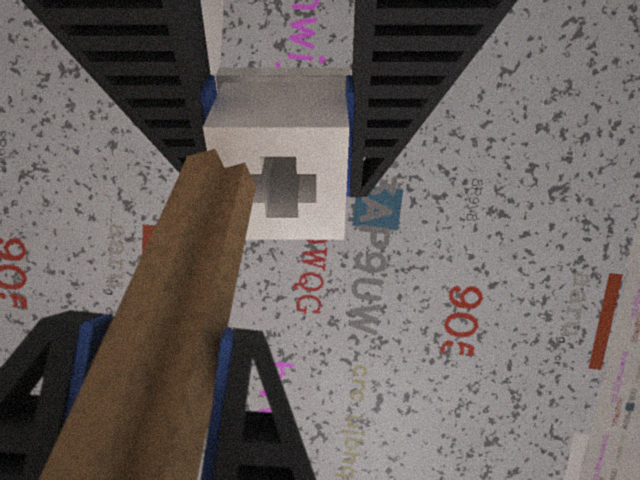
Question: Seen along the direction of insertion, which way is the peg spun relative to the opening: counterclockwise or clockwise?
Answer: It's spun counterclockwise.
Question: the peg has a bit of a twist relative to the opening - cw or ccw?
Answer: ccw
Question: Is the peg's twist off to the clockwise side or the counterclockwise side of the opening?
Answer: counterclockwise
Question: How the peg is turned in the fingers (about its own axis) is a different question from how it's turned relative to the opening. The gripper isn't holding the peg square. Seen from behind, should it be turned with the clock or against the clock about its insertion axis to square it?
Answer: It should be turned with the clock.
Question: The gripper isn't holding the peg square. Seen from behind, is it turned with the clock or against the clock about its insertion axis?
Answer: It's turned against the clock.
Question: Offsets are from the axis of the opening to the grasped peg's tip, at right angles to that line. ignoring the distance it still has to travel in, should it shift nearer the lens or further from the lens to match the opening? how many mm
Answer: further from the lens, 2.8 mm
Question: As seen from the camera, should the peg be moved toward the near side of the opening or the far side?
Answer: far
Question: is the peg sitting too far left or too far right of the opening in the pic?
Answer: too far left
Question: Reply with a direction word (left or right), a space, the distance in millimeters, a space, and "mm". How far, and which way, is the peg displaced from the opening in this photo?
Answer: left 11.6 mm
